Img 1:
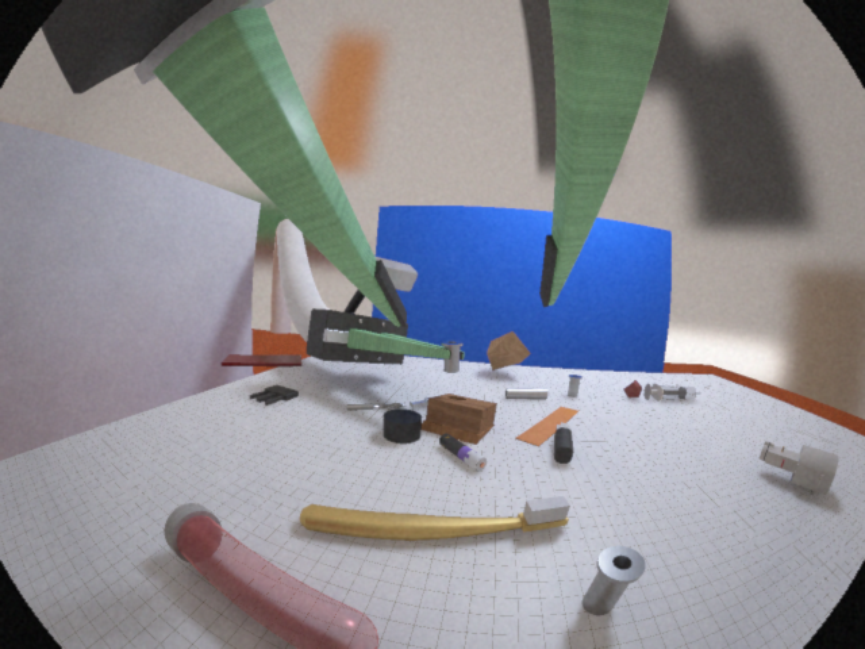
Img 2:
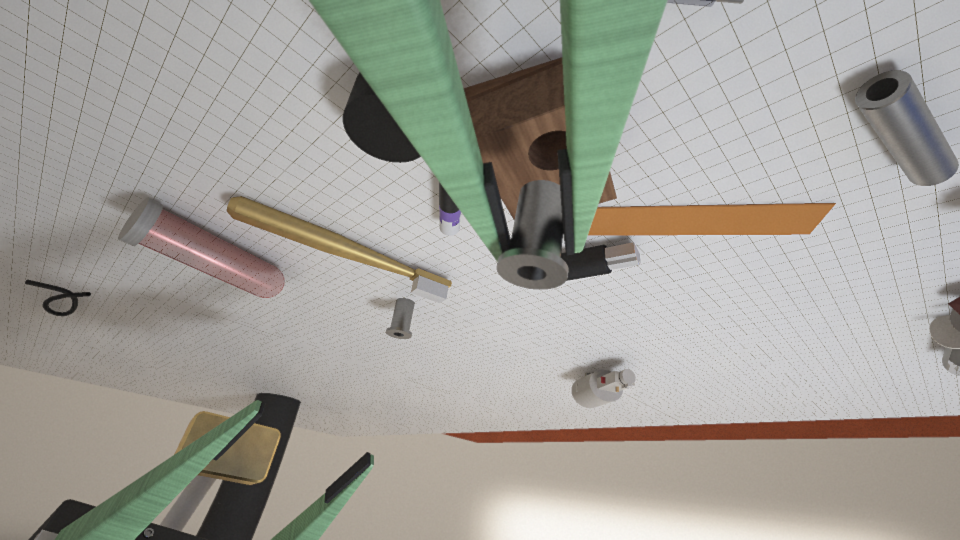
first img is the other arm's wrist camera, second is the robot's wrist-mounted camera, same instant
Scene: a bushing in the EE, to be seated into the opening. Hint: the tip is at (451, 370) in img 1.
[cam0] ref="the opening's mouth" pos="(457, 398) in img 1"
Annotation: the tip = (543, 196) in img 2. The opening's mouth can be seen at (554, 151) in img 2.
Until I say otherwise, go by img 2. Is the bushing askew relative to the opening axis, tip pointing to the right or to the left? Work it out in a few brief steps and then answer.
Tip at (543, 196)
20 mm back along its center line: (534, 253)
If it were straight, that would be at (551, 251)
The difference has a component of 17.0 px to the left
At about 3.73 px/mm, that's 17.0 / 3.73 = 4.6 mm
Its back end leans asin(4.6 / 20) = 13° that way, so its tip points to the right
Answer: Right
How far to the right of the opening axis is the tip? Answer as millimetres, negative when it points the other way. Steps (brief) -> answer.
Tip at (543, 196), opening at (554, 151)
Gap along the axis ≈ 24.2 mm
Pushed straight in, it lands at (535, 139)
Its miss has a component of 16.8 px to the left
Scale that way ≈ 3.1 px/mm
Offset = 16.8 / 3.1 = 5.4 mm
Answer: -5.4
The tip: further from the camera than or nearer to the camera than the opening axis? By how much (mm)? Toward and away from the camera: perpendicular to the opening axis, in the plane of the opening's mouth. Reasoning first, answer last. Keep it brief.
Img 2: tip at (543, 196), opening at (554, 151)
Img 1: tip at (451, 370), opening at (457, 398)
Let g be the gap along the axis, d the offset away from img 2's camera, and s the offset to the right in img 2
s ≈ -5.4 mm
In img 2 it looks 11.8 mm out along the axis: 0.69 g + 0.73 d + 0.02 s = 11.8
In img 1 it looks 23.6 mm out along the axis: 0.98 g - 0.1 d + 0.15 s = 23.6
Solving: g = 24.2 mm, d = -6.6 mm
Answer: Nearer, 6.6 mm
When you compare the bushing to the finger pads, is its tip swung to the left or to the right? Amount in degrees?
Right, 13°
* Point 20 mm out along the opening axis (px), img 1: (460, 376)
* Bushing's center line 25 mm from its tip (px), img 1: (452, 343)
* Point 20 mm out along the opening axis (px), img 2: (561, 196)
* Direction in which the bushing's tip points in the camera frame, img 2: [0.19, -0.87, 0.46]
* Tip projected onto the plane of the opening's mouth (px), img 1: (447, 397)
